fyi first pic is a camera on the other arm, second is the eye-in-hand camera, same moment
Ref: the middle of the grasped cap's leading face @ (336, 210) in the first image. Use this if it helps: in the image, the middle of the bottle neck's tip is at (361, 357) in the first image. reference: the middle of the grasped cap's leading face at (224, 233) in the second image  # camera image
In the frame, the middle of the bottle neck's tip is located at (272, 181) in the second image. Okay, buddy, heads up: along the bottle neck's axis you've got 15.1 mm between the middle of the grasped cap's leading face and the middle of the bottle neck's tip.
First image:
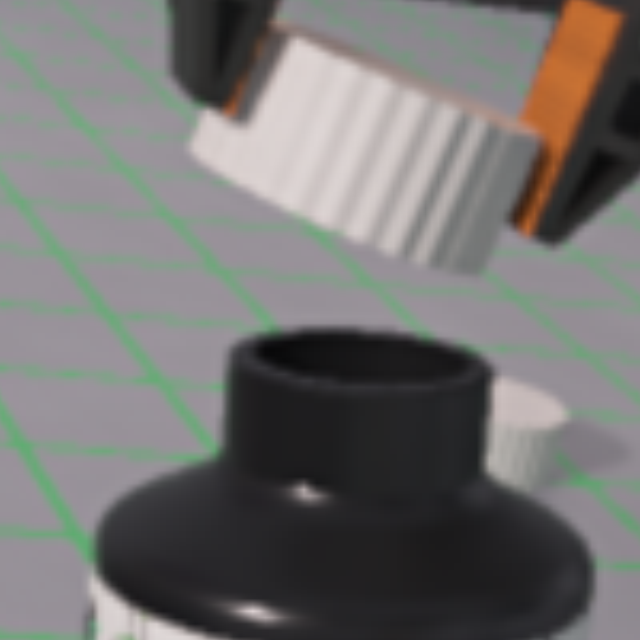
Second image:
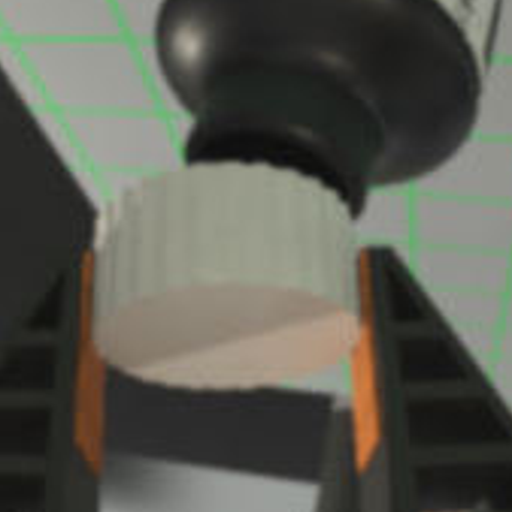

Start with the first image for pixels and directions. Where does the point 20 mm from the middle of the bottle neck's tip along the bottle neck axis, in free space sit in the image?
(374, 177)

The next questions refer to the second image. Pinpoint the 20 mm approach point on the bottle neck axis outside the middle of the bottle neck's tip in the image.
(229, 290)

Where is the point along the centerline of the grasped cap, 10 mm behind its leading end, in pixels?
(226, 297)

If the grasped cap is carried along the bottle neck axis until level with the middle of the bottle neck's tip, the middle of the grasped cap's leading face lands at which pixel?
(258, 151)

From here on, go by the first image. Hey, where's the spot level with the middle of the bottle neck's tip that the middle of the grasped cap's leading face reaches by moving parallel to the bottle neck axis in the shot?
(326, 342)

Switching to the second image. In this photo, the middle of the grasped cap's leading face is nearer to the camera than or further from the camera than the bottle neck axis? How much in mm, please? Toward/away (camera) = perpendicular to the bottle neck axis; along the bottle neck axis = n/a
Nearer, 6.3 mm

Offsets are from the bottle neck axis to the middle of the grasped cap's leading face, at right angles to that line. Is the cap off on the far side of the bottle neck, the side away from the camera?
No

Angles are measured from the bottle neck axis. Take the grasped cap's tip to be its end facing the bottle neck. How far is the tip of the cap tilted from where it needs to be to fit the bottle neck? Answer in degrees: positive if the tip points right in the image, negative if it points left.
-20°

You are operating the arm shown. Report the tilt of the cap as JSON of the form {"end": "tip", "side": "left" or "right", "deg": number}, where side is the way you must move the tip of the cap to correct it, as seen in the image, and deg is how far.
{"end": "tip", "side": "right", "deg": 20}
